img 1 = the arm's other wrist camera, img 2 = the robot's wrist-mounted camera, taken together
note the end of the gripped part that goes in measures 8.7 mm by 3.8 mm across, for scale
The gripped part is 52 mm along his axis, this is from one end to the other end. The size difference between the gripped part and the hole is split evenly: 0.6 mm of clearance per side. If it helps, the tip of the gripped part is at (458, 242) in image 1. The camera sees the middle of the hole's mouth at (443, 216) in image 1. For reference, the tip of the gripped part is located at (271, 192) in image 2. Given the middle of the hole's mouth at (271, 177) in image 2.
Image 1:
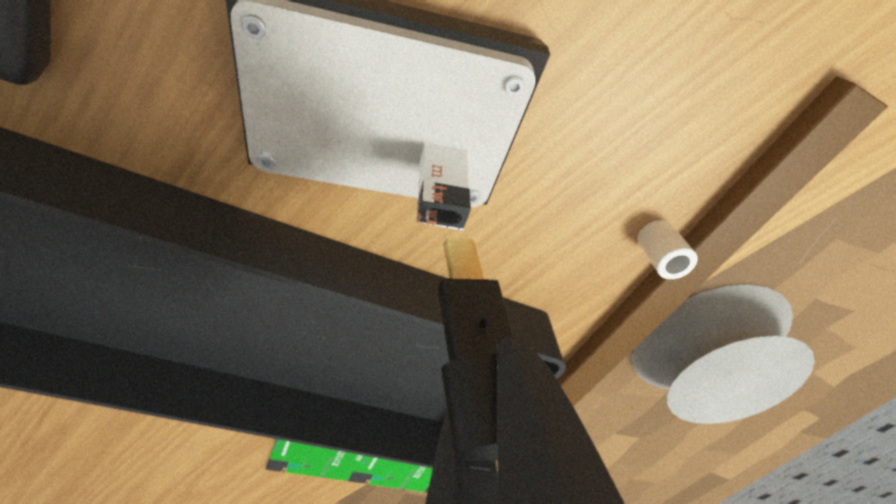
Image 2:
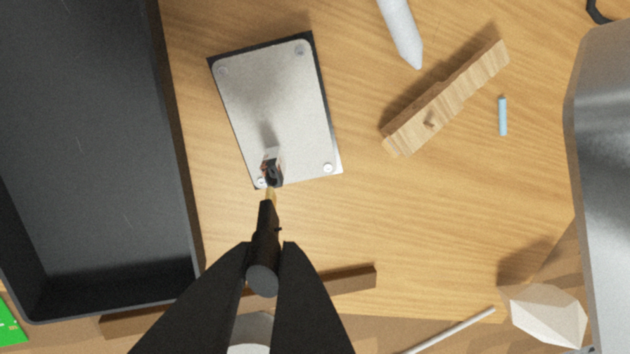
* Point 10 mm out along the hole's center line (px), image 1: (443, 244)
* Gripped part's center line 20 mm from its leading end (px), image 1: (472, 306)
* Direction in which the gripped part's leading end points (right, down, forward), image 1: [-0.15, -0.76, 0.63]
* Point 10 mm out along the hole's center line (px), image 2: (268, 187)
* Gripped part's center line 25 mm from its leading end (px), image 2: (268, 228)
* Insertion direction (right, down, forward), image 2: [0.00, -0.46, 0.89]
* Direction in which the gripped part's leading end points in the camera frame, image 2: [-0.06, -0.57, 0.82]
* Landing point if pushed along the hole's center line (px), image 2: (273, 184)
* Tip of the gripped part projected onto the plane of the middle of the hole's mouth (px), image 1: (458, 219)
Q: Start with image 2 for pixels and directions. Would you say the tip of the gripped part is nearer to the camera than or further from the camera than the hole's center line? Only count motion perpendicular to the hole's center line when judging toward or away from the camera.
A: Further
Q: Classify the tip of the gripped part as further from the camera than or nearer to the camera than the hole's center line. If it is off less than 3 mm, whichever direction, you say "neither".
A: Further
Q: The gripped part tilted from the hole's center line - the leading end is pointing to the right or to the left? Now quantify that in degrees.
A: Left, 5 degrees
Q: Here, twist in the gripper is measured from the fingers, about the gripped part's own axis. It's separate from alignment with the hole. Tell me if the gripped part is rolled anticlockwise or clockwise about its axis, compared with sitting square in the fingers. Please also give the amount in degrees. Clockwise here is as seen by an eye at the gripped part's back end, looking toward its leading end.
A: Anticlockwise, 12 degrees
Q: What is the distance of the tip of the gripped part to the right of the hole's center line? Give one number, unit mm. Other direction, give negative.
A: 2
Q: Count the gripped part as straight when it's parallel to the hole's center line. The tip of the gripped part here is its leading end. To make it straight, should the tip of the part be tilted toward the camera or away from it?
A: The tip should be tilted 6° away from the camera.
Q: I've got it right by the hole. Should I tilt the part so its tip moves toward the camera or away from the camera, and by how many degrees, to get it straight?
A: Tip away from the camera, 6°
